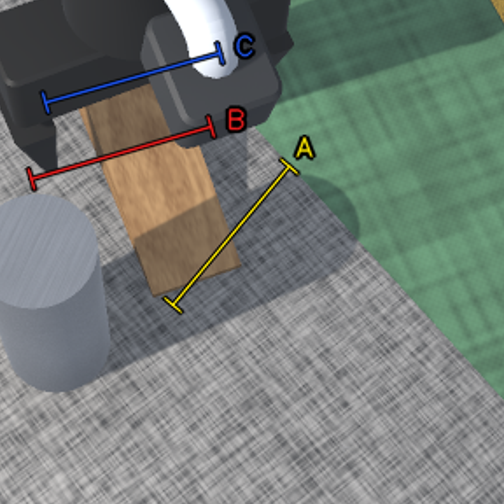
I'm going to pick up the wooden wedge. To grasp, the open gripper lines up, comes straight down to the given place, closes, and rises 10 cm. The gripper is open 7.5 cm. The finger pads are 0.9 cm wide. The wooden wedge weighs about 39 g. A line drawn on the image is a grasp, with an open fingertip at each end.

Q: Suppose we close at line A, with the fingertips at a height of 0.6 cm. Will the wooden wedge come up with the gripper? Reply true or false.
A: false
